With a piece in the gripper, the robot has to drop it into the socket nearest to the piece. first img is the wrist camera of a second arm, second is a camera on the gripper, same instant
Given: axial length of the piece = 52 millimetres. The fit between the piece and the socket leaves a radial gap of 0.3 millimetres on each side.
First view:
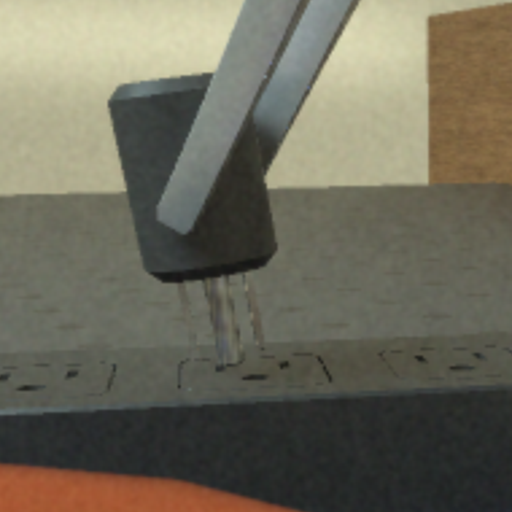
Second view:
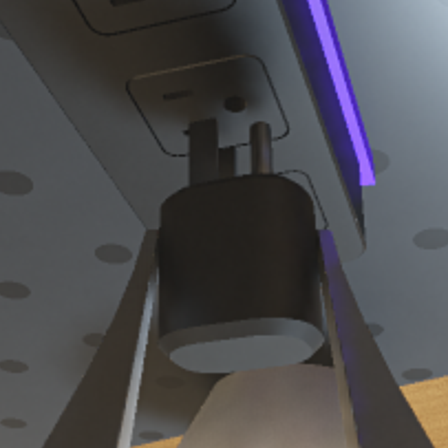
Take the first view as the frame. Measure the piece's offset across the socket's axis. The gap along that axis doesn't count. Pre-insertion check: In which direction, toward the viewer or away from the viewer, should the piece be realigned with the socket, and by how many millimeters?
Away from the viewer, 4.7 mm
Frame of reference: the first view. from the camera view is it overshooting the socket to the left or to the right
to the left
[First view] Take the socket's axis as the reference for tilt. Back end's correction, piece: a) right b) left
a
